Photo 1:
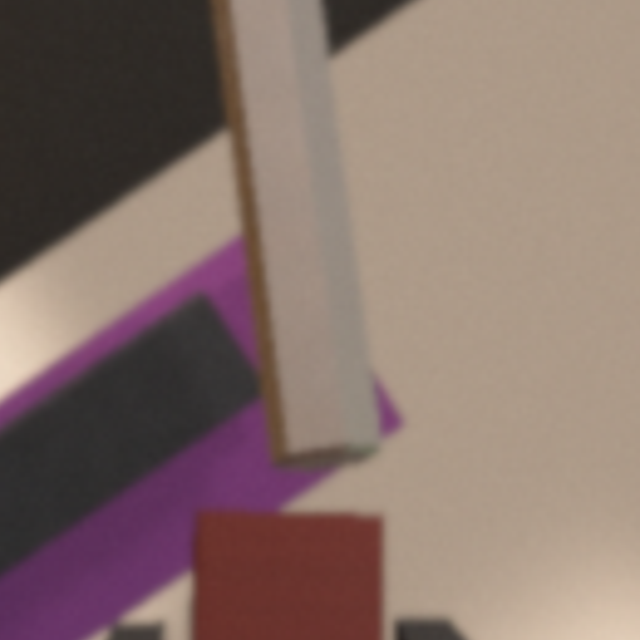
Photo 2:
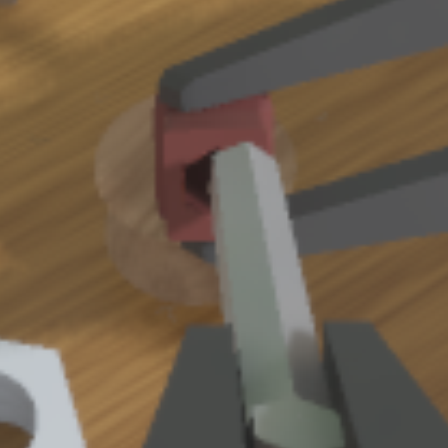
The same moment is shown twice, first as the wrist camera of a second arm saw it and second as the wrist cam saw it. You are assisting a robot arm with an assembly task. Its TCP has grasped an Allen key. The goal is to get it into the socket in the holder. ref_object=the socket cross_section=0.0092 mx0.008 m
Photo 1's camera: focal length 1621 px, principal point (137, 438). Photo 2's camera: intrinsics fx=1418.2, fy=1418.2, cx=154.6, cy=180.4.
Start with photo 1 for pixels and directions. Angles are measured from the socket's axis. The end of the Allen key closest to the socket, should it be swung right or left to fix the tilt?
It should be swung left.

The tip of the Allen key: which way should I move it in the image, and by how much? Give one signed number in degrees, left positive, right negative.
8.7°

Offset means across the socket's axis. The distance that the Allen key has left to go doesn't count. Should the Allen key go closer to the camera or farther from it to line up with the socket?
Farther

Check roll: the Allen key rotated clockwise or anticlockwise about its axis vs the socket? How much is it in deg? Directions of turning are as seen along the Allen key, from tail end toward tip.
8.3 degrees clockwise

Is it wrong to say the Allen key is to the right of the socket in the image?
No

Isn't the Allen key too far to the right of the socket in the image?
Yes
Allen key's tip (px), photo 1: (327, 462)
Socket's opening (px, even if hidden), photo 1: (292, 524)
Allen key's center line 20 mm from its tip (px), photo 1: (294, 212)
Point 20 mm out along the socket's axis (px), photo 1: (298, 276)
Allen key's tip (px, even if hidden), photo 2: (242, 172)
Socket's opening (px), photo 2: (216, 185)
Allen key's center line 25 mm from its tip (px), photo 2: (258, 267)
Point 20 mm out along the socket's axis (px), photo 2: (220, 232)
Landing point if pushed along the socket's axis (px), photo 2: (240, 163)
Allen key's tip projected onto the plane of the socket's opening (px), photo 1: (325, 519)
